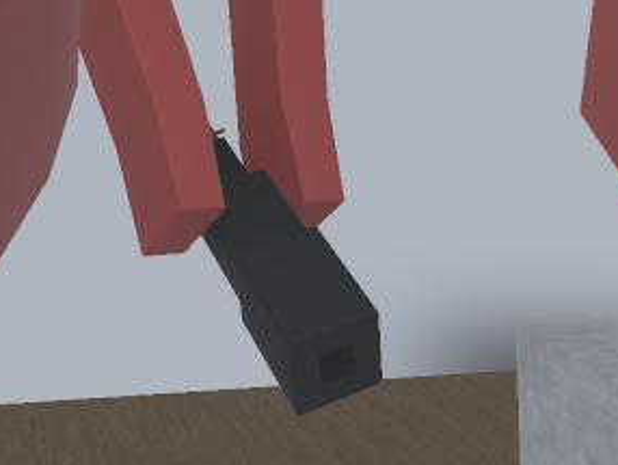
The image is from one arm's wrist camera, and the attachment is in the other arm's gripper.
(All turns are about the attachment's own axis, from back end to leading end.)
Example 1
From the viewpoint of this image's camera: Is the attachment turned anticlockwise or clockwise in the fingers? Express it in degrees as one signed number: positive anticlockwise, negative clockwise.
+17.7

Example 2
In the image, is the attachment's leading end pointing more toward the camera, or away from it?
Toward

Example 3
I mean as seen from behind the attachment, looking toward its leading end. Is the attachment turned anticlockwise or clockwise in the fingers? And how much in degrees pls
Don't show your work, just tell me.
17.7 degrees clockwise
